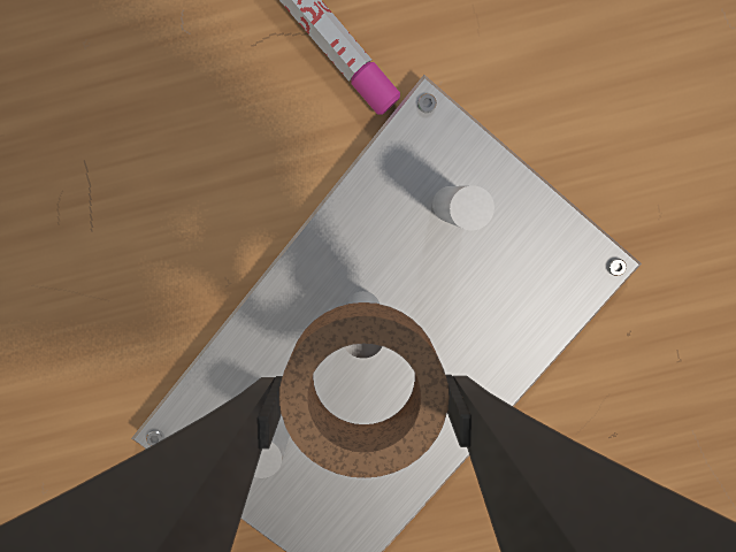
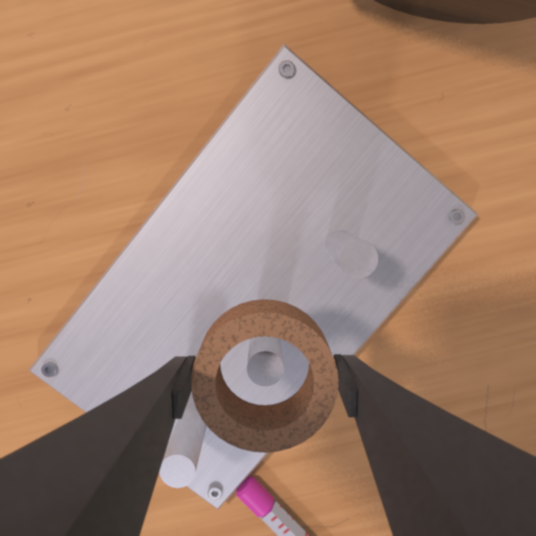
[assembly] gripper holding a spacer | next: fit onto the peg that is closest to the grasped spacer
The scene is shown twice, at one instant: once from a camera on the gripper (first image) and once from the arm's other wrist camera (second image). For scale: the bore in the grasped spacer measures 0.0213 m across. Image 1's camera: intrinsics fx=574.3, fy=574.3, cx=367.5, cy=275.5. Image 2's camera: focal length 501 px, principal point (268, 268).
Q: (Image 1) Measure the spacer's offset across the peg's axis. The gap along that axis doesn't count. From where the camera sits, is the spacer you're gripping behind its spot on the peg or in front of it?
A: Behind
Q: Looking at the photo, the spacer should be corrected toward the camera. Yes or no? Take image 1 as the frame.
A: Yes
